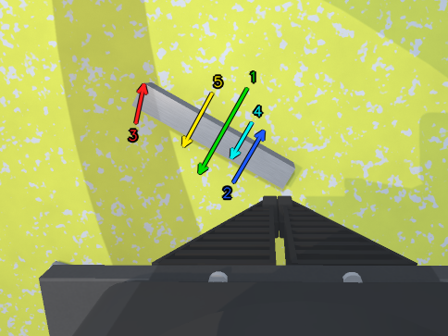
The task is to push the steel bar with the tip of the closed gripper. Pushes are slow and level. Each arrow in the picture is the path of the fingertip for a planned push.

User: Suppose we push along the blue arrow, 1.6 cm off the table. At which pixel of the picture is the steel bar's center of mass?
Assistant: [216, 135]

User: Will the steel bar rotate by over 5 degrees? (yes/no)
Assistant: yes
